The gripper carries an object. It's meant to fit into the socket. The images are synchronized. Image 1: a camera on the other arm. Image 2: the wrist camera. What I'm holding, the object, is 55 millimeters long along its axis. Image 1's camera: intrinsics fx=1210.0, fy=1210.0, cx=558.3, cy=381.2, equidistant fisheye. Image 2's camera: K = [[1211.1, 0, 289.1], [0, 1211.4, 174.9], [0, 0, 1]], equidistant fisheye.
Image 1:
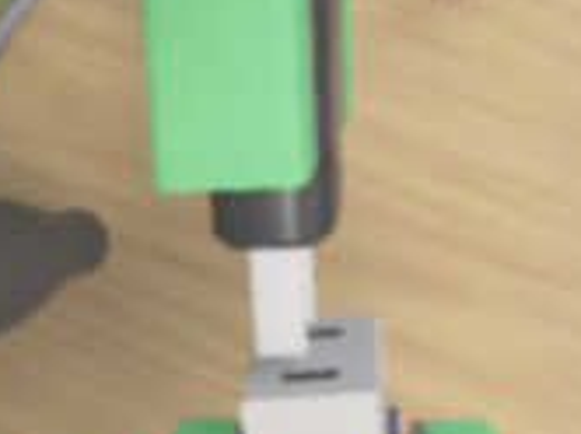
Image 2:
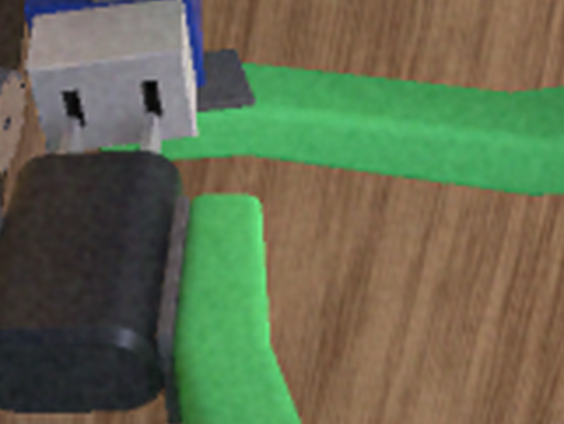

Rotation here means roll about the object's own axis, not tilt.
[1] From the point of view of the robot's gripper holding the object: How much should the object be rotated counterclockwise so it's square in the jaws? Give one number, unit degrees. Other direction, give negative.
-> -3

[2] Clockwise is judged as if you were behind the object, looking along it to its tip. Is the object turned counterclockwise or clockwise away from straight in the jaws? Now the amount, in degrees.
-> counterclockwise, 3°
